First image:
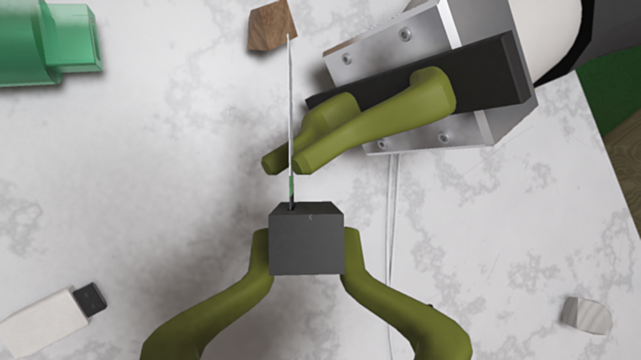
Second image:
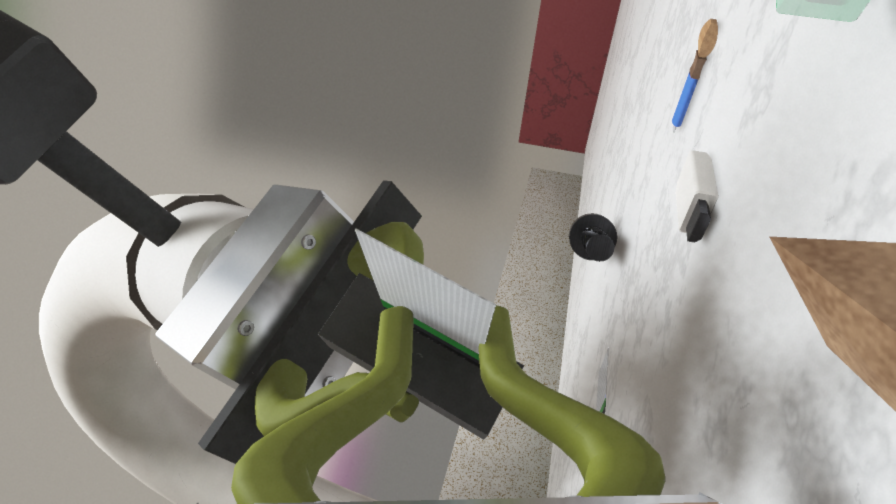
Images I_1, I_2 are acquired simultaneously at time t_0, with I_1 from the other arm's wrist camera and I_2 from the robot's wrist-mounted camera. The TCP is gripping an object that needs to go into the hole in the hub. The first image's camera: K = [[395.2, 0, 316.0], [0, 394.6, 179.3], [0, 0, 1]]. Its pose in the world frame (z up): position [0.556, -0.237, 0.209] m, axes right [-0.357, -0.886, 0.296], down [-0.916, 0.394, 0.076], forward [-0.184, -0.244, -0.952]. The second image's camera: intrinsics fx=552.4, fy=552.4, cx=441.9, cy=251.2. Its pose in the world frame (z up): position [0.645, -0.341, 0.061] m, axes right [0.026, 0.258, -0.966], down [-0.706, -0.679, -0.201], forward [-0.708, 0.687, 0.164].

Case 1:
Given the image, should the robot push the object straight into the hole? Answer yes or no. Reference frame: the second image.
Yes. It's lined up and straight, so slide it straight in.
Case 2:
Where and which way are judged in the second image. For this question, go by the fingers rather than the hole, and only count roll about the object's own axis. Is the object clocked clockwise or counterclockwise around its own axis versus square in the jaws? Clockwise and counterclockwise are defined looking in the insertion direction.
Clockwise
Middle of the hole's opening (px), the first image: (292, 206)
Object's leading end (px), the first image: (292, 206)
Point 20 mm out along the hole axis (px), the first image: (291, 145)
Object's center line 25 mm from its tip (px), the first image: (290, 129)
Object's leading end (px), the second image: (431, 335)
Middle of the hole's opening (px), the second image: (433, 336)
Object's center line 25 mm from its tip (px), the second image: (428, 308)
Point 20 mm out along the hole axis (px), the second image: (431, 316)
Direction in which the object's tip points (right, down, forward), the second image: [0.01, 0.38, 0.92]
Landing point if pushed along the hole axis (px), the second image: (431, 335)
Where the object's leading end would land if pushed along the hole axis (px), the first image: (292, 206)
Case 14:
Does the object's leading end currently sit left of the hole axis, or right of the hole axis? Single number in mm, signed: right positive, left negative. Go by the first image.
0.0
